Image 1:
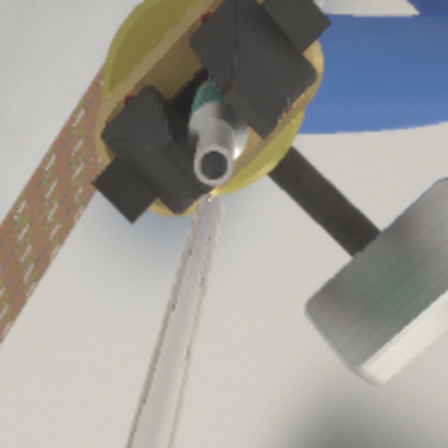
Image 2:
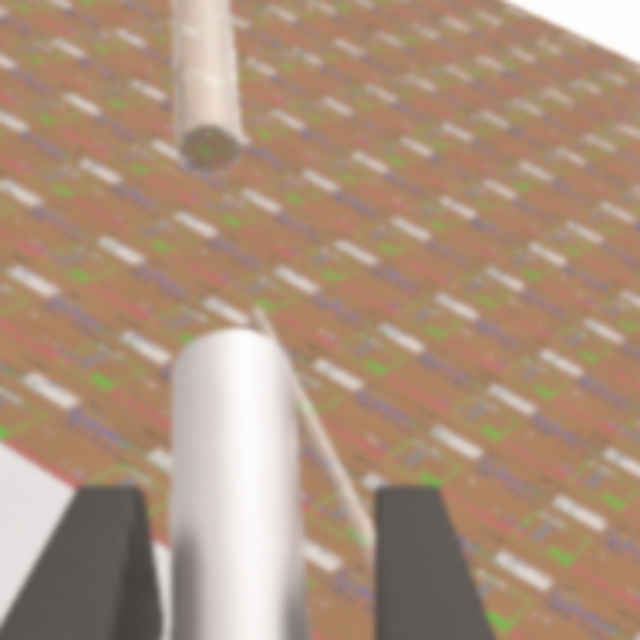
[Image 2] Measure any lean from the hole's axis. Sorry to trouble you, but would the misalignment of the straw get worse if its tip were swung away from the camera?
No
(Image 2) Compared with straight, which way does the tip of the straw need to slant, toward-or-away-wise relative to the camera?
Away from the camera
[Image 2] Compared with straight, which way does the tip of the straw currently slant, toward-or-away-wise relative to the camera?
Toward the camera
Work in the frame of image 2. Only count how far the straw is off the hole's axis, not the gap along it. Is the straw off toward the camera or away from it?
toward
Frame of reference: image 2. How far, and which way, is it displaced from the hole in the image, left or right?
1.6 mm left
